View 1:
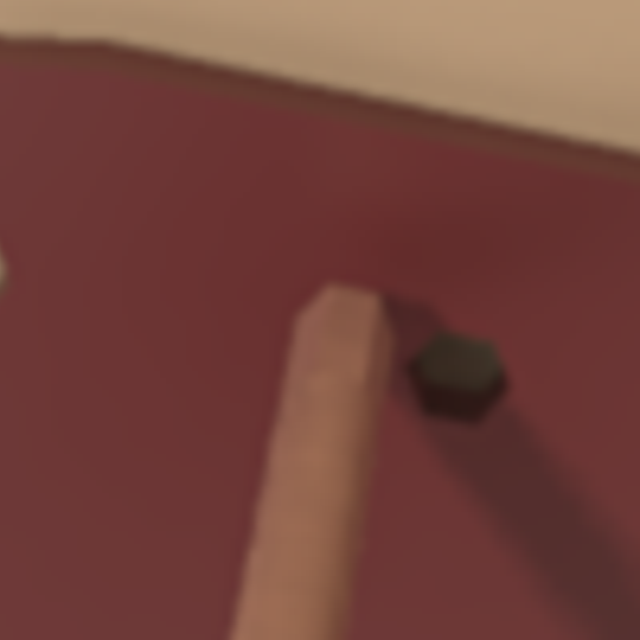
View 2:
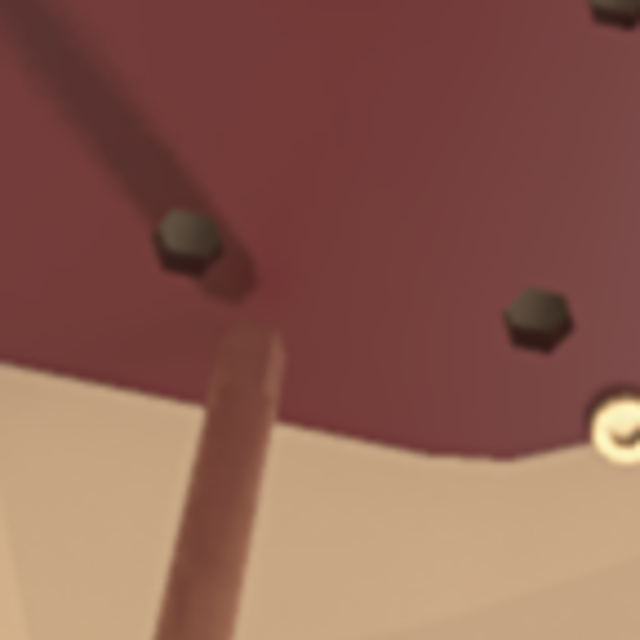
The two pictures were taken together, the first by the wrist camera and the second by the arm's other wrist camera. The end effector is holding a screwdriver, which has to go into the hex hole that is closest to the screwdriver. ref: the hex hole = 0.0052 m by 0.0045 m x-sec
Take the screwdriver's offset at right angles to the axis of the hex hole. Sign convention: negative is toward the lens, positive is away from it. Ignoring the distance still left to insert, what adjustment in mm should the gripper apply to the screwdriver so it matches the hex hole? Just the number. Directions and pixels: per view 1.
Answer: 4.2
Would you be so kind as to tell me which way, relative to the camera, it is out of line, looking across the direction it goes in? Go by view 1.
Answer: Toward the camera
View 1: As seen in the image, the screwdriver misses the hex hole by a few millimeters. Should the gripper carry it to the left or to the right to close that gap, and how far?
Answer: To the right, 5.5 mm
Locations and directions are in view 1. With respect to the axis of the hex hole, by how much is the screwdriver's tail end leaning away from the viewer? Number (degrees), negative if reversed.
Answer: 0
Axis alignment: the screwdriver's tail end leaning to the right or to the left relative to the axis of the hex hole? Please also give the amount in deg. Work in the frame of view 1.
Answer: 0°
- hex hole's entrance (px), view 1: (458, 378)
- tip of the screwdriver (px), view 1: (346, 325)
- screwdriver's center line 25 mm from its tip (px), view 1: (301, 572)
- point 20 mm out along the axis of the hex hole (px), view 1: (433, 569)
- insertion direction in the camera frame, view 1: [0.02, -0.46, 0.89]
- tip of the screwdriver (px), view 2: (253, 349)
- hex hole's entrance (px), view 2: (187, 244)
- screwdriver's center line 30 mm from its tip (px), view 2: (210, 557)
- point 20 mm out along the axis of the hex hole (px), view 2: (154, 367)
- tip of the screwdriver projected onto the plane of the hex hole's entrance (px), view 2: (259, 316)
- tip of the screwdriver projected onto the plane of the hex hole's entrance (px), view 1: (354, 278)
